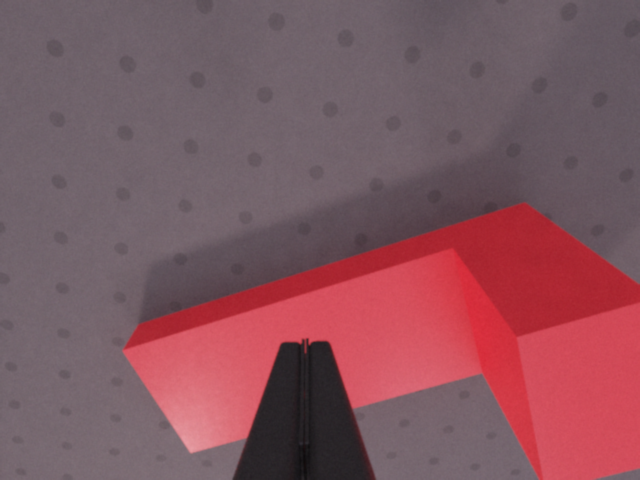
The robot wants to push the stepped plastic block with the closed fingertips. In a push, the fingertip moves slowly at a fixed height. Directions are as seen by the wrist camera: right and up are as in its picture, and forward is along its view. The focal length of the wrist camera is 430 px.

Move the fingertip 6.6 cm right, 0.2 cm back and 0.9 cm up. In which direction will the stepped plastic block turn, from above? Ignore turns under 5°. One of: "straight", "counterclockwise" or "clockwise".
clockwise
